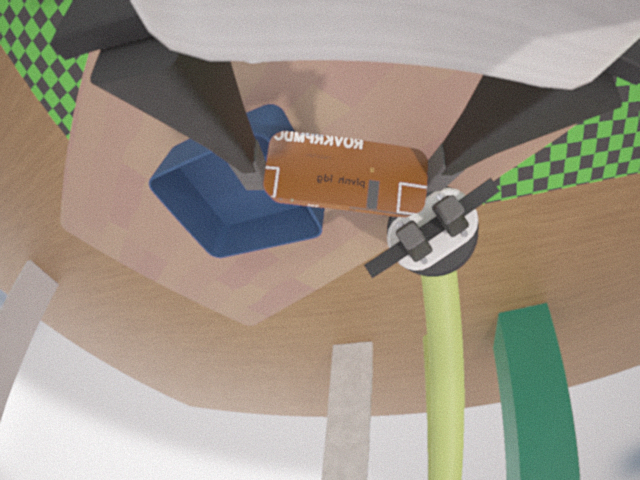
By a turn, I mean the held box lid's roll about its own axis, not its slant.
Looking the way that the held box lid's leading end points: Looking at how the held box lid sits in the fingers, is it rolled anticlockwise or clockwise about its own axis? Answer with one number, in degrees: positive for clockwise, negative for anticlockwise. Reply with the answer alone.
+6.8
